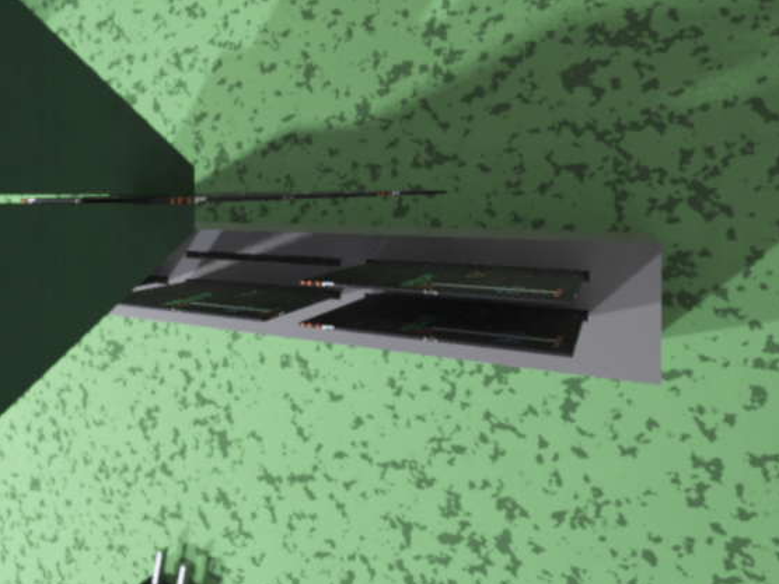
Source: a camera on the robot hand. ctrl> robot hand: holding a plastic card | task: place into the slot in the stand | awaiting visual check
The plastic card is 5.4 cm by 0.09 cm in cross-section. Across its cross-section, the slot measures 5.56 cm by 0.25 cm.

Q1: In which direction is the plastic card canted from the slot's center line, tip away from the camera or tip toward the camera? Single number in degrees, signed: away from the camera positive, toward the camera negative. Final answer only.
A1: -20
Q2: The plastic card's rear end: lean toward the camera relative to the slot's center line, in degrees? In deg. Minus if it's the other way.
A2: -20
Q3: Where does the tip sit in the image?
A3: (354, 192)
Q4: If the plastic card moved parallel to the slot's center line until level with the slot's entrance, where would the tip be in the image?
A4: (374, 192)
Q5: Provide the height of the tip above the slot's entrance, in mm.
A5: 17.6 mm
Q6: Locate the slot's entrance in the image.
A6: (257, 258)
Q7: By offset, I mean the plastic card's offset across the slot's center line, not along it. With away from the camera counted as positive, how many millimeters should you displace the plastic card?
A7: 39.9 mm
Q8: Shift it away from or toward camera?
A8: Away
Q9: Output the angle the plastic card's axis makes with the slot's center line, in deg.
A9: 20°
